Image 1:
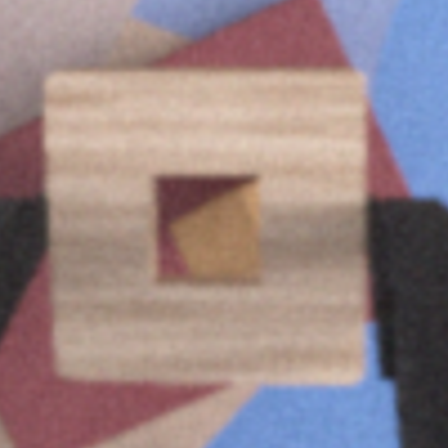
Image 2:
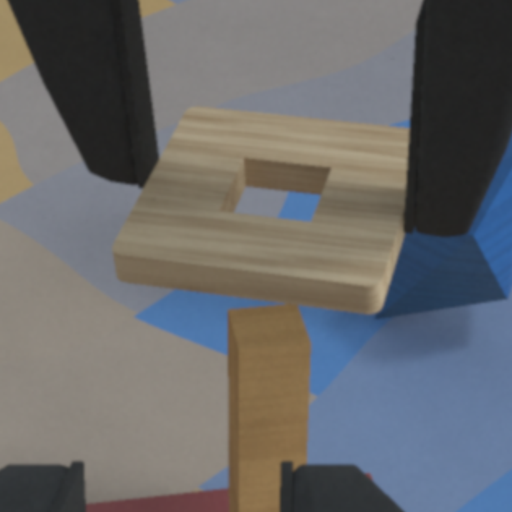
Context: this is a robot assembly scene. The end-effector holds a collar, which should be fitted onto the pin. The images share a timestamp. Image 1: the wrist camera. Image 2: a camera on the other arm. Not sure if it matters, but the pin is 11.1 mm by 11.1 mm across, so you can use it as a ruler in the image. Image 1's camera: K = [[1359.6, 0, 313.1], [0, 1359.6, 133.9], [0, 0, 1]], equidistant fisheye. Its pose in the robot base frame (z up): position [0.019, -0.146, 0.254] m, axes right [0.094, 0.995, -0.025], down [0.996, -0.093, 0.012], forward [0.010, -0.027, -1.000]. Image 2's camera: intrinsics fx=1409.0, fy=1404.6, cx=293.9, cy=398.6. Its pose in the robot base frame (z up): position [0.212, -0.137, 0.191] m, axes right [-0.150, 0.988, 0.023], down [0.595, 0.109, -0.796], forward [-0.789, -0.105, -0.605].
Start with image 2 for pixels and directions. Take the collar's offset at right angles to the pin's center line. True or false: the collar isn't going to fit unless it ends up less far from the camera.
True

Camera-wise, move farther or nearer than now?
Nearer

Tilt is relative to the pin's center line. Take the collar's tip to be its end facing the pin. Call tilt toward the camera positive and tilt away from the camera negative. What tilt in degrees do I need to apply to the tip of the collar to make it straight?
+7°

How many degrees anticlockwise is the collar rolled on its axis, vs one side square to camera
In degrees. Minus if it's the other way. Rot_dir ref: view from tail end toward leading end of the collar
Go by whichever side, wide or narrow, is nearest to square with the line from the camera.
-16

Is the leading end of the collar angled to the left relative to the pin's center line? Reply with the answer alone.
no

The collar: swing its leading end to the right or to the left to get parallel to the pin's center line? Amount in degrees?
left, 3°

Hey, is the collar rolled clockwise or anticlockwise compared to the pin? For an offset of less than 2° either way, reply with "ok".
clockwise
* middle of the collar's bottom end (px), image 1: (210,222)
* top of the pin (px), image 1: (222,245)
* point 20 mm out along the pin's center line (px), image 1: (207,261)
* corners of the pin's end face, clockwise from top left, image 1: (168,226), (241,192), (276,265), (203,298)
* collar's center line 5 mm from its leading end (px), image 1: (204,230)
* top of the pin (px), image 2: (268,325)
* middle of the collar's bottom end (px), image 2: (277,217)
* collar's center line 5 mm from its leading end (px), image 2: (276,190)
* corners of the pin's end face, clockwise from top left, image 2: (227,309), (297,303), (311,342), (239,349)
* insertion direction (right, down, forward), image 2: [-0.02, 0.80, 0.60]
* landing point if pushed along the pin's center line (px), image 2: (276,310)
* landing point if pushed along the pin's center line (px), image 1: (222,212)
